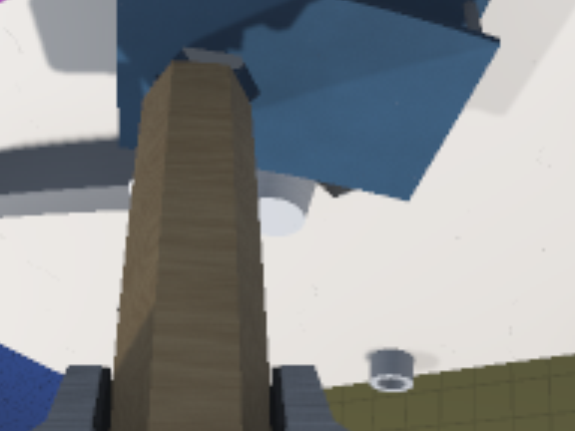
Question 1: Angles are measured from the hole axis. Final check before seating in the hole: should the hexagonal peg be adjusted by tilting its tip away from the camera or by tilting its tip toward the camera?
It should be adjusted by tilting its tip 12° toward the camera.
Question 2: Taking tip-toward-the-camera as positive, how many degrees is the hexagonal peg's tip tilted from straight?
-12 degrees
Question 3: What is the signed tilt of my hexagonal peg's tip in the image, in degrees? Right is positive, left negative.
-6°
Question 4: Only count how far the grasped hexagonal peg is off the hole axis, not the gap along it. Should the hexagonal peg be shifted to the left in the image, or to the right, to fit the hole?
It should be shifted to the right.
